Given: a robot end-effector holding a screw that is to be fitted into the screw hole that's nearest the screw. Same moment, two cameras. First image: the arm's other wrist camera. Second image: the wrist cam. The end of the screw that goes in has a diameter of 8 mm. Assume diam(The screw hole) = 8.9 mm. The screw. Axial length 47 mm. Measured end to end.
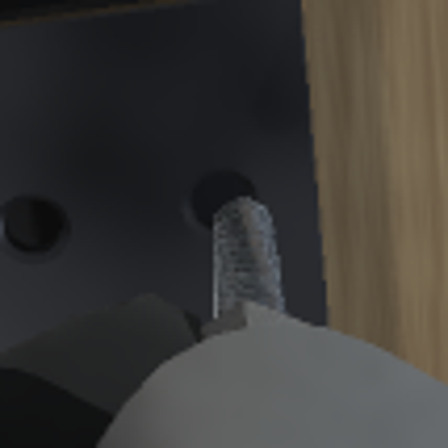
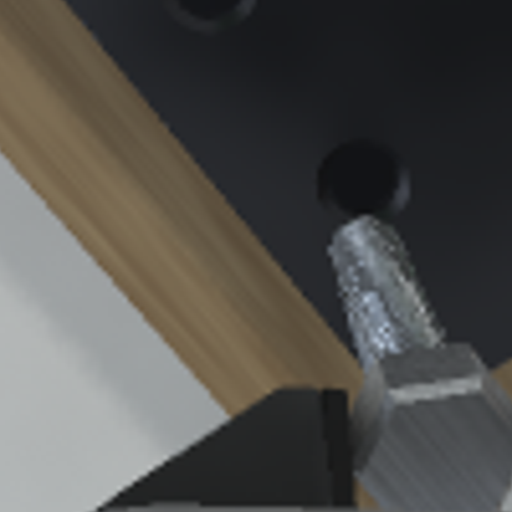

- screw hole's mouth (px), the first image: (220, 205)
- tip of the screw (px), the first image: (242, 225)
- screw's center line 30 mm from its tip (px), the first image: (249, 322)
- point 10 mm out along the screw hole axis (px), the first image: (226, 229)
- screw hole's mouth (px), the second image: (363, 184)
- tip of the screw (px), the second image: (365, 250)
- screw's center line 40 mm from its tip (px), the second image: (428, 419)
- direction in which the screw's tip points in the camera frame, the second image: [-0.08, -0.31, 0.95]
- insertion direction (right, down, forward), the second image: [-0.01, -0.33, 0.94]
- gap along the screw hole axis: 14.3 mm
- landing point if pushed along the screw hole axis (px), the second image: (358, 206)
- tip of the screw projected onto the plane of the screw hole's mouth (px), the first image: (233, 190)
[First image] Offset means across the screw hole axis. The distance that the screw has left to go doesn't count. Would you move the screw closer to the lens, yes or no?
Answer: No
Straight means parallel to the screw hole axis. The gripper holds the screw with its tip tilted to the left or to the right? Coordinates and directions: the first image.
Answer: The tip is tilted to the right.
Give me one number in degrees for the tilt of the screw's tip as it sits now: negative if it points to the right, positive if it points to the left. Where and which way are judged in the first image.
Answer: -4°
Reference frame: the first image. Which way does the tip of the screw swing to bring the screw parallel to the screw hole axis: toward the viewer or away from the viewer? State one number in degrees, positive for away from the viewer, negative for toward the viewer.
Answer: -2
